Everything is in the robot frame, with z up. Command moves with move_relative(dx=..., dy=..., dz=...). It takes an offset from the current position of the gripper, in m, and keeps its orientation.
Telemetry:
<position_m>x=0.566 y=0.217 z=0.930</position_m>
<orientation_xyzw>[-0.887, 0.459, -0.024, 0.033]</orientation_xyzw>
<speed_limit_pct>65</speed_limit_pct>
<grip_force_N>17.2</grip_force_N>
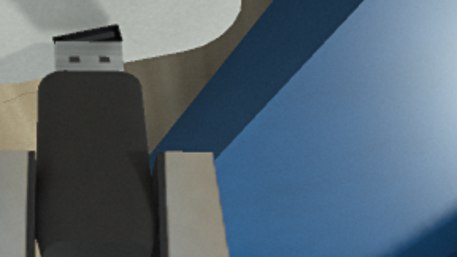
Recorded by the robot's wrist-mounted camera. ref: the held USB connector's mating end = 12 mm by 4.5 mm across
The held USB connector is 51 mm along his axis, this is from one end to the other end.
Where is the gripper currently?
x=0.566 y=0.217 z=0.930
